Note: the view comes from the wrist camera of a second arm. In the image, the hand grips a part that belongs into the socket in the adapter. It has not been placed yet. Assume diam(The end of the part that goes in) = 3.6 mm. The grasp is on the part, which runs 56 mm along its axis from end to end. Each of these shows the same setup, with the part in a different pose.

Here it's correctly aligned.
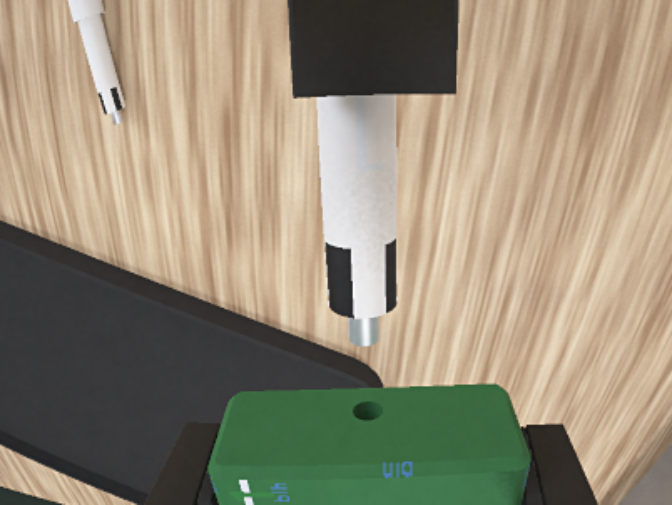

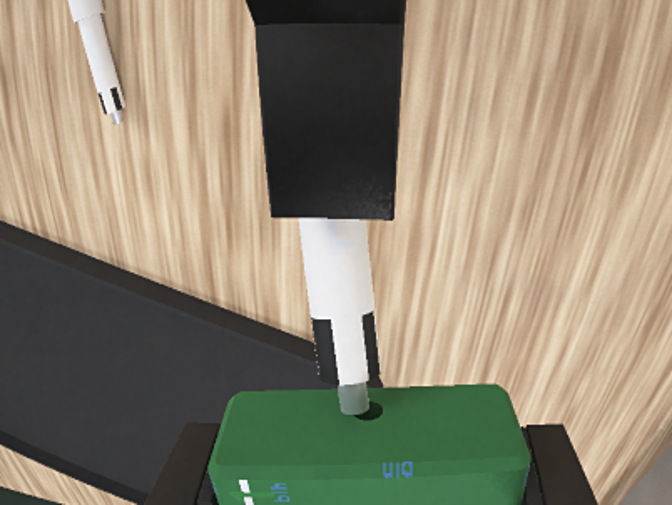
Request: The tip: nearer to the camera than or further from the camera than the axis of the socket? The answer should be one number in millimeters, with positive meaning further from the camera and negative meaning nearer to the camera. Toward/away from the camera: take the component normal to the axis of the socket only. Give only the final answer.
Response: -0.4

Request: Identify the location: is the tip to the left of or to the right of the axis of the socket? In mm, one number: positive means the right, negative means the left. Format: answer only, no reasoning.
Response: -1.6

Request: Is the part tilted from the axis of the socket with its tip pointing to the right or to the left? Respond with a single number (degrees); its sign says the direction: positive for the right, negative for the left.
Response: +4

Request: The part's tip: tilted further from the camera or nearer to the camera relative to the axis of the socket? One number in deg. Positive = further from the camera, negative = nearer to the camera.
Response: -15

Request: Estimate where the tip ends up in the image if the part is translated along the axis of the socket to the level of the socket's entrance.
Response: (355, 413)

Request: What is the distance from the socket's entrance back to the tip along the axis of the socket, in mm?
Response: 0.6

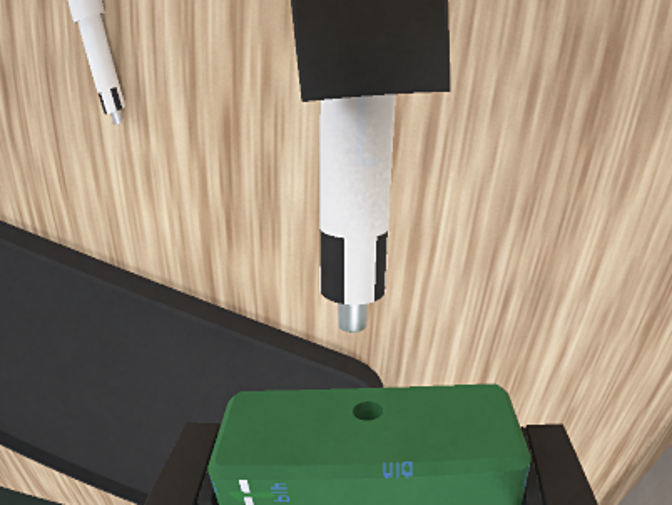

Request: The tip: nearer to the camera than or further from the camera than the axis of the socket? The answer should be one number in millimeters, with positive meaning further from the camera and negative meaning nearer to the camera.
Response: +3.6

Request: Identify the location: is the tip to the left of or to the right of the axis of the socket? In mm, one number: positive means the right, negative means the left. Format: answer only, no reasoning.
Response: -1.4

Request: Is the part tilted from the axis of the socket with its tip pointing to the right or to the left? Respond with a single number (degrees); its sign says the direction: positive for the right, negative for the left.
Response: -3

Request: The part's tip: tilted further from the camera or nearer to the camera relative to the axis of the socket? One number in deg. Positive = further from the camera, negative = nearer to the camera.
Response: 0

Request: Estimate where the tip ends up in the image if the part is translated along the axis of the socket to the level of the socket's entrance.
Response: (356, 394)

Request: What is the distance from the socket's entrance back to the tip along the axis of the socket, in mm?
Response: 10.3

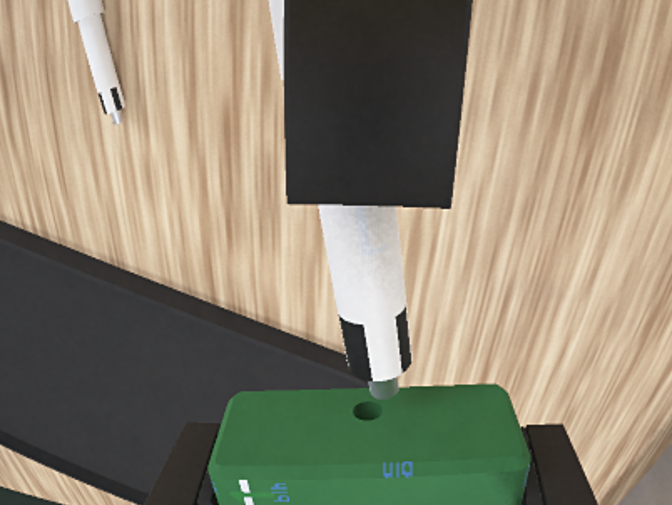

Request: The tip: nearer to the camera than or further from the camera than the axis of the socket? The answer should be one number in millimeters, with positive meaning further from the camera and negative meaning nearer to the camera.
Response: +0.3

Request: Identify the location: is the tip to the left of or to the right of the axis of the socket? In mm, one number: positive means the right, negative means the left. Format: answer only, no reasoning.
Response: +2.2

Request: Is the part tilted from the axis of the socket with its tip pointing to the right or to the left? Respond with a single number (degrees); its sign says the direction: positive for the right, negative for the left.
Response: +6

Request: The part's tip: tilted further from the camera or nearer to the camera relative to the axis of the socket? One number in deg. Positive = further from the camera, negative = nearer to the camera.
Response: +5

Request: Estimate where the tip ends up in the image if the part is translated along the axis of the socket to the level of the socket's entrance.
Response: (385, 408)

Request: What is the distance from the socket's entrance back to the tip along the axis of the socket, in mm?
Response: 2.9

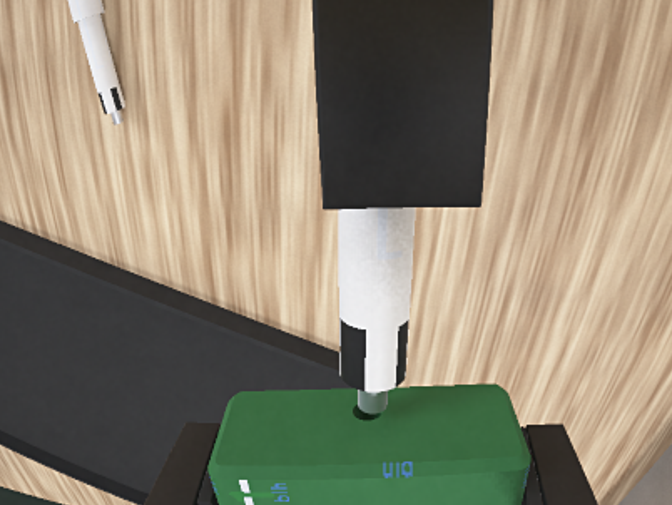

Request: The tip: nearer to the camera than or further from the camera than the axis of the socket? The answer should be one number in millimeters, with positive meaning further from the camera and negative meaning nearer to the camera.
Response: -1.8

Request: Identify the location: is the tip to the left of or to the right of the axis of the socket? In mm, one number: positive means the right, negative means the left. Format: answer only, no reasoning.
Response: +0.6

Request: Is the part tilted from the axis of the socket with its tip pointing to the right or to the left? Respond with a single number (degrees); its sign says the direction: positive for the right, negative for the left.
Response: -3

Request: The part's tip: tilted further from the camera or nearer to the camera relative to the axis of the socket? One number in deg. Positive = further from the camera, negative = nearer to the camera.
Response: 0

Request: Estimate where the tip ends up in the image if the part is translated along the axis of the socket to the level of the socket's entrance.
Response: (373, 419)

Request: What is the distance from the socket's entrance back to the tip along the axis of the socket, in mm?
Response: 2.3

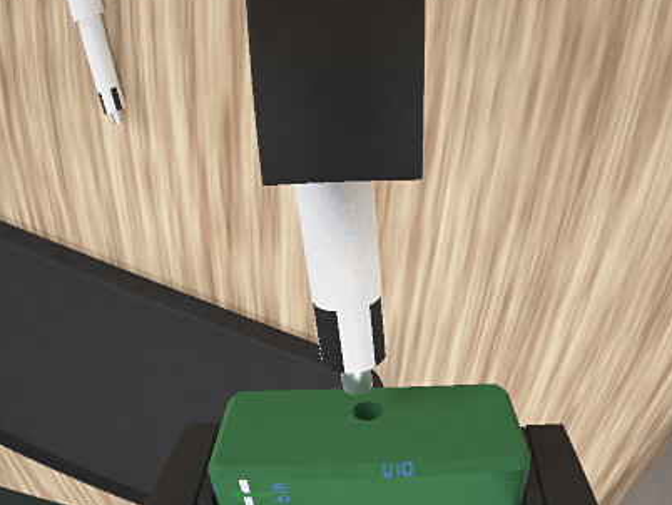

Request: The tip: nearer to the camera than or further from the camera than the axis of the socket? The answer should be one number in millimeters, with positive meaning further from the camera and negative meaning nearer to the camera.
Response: -0.5

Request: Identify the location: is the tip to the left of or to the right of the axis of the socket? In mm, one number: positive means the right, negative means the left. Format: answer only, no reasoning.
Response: -1.1

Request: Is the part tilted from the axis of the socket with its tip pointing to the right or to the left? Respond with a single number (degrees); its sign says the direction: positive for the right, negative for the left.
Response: +3

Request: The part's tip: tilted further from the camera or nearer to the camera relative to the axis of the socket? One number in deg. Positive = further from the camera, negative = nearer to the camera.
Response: +1

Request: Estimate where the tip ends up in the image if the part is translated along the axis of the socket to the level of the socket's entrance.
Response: (359, 413)

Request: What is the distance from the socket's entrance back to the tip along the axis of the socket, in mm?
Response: 4.2

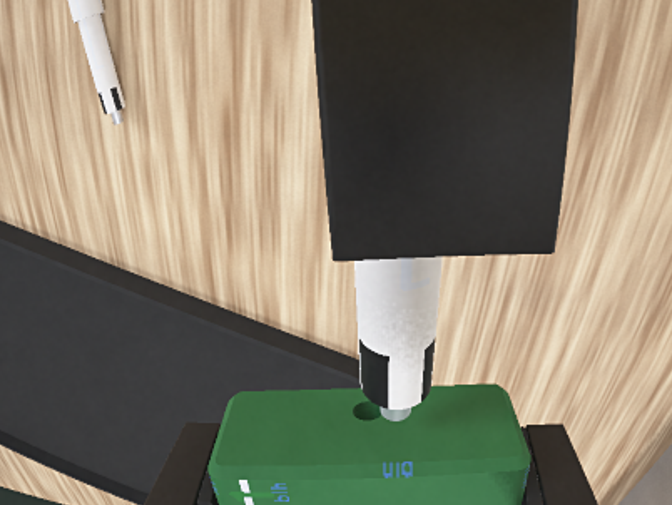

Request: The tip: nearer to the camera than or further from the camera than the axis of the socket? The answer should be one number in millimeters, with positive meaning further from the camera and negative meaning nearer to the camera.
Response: -5.1

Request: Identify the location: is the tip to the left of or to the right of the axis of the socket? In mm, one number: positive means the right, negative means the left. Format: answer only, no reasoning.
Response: +3.3

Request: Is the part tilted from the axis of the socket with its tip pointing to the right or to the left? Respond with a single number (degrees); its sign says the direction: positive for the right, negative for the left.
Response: 0

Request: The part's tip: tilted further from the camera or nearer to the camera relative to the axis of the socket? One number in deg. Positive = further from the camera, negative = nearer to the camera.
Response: +13

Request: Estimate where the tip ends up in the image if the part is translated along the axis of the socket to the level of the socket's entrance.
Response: (395, 436)

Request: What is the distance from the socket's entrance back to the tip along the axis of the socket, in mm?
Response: 4.1

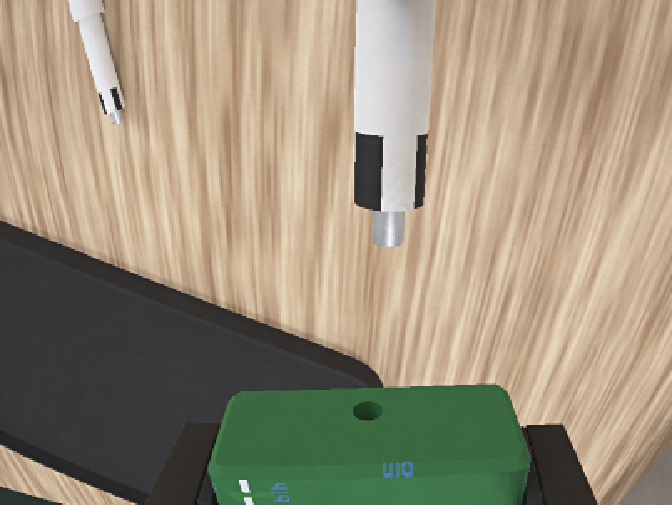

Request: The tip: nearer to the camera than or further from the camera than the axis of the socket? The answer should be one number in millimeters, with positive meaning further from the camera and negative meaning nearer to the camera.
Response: +3.2

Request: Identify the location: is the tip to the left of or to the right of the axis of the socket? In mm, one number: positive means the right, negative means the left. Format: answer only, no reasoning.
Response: +2.9

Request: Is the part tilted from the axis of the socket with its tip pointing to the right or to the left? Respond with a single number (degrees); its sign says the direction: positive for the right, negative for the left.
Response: -2

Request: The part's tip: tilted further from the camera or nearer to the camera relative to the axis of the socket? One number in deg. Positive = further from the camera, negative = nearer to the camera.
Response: +1

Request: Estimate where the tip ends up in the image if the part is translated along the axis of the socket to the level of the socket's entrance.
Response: (389, 394)

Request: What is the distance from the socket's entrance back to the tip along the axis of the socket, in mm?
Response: 21.1
